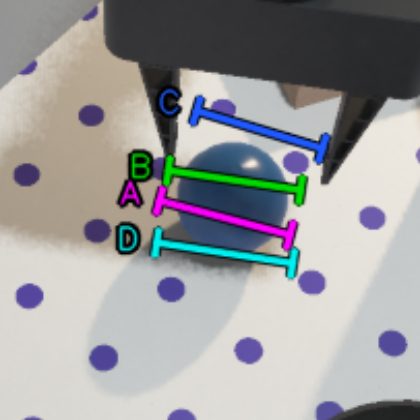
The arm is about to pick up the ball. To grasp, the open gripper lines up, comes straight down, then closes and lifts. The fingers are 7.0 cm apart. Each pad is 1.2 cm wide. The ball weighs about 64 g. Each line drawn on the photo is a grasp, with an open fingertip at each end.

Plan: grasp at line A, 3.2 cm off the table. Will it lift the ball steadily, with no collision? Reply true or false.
true
